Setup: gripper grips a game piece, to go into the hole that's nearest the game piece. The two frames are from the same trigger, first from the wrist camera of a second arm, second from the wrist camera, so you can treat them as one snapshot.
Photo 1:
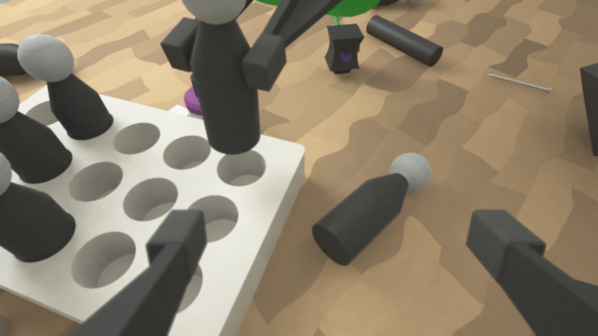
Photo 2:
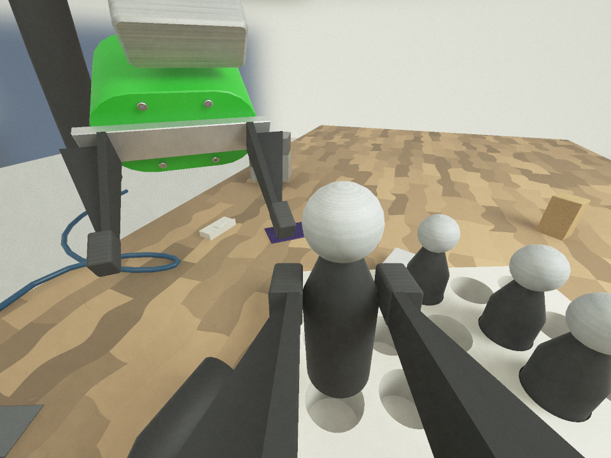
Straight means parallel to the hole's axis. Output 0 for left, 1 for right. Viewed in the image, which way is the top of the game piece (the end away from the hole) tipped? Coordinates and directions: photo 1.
1
